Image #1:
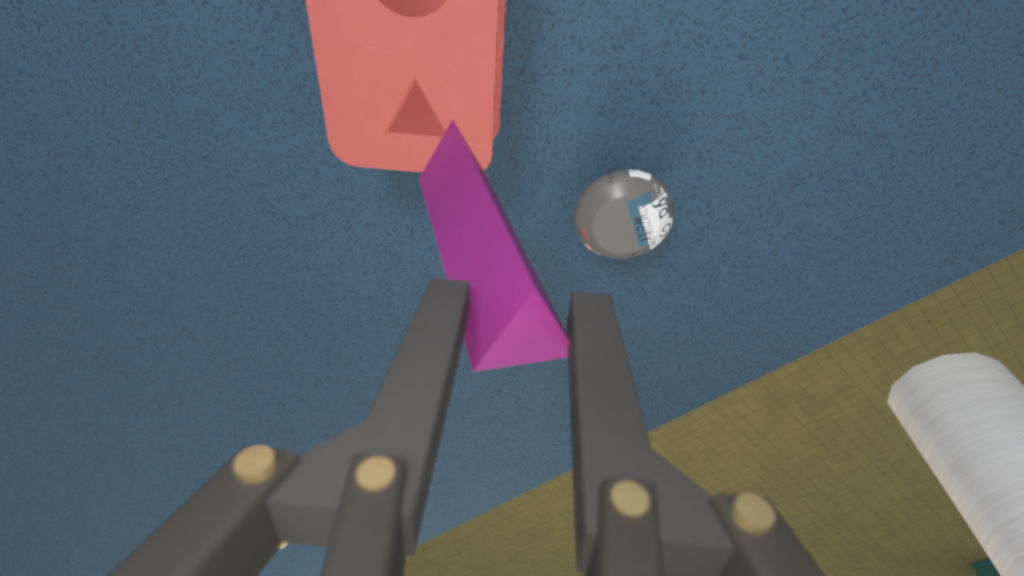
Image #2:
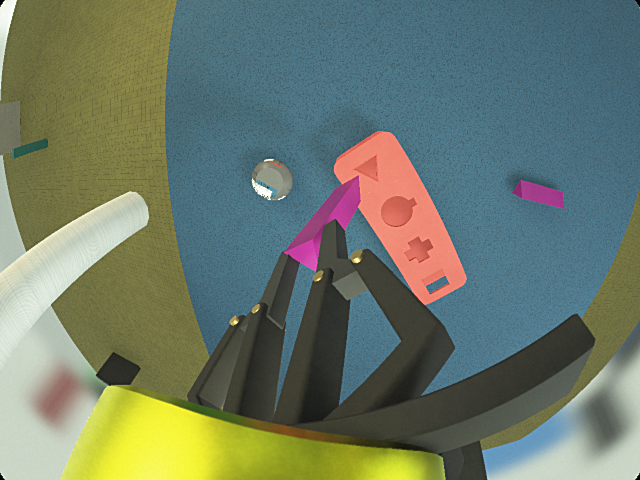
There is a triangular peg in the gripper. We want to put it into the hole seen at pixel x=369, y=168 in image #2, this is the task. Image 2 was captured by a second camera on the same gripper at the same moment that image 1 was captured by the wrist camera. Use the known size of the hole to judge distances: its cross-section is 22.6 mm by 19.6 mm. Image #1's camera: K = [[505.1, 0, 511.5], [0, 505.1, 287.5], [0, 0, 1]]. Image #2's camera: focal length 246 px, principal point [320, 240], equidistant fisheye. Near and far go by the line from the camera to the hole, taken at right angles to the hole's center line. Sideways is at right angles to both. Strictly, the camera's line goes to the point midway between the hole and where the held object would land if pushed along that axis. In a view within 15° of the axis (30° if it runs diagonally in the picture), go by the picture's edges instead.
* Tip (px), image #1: [453, 158]
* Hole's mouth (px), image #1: [416, 118]
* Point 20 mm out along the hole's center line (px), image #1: [403, 138]
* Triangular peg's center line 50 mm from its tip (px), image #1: [488, 243]
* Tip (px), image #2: [351, 188]
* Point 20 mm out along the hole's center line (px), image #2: [371, 172]
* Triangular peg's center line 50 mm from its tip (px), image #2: [329, 221]
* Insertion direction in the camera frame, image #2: [0.11, -0.44, 0.89]
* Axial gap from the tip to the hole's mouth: 32 mm
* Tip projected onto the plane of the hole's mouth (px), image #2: [351, 179]
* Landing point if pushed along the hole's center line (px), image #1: [467, 123]
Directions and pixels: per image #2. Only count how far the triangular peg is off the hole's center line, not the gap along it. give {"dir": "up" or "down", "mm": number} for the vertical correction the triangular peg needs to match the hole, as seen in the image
{"dir": "up", "mm": 11}
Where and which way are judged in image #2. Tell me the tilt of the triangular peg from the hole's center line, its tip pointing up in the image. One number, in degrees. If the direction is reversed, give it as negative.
10
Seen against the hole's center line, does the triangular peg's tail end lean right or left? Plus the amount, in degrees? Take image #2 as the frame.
Left, 16 degrees
